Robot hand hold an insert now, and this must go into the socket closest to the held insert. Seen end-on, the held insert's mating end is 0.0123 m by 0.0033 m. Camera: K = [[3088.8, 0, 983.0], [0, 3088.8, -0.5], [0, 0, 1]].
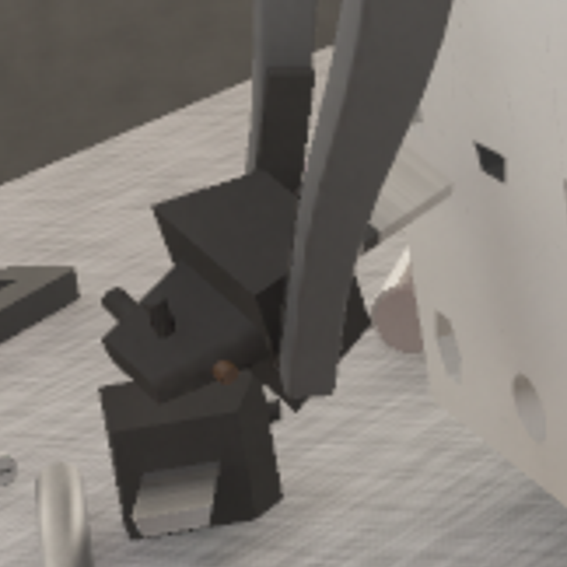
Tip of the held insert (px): (431, 170)

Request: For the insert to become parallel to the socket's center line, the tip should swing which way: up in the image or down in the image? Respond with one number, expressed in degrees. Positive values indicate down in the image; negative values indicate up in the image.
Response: 19.8

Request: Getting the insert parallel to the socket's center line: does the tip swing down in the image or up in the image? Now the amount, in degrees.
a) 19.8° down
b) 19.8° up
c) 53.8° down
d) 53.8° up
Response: a
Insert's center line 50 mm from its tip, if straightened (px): (92, 250)

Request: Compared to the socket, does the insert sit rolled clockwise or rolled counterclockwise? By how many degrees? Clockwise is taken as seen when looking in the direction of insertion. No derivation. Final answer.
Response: Clockwise, 24.7°

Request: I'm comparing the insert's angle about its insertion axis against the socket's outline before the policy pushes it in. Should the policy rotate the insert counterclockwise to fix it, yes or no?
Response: Yes.
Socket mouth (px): (491, 162)

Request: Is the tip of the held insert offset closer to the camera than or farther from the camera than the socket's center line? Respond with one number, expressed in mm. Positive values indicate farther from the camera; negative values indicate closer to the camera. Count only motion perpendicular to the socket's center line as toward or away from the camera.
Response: 6.2

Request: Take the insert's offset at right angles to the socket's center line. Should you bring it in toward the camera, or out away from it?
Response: In toward the camera
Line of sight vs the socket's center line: 73.5°
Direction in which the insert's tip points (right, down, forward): [0.71, -0.51, 0.48]

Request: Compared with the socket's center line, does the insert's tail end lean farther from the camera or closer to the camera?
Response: Closer
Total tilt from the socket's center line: 20.2°
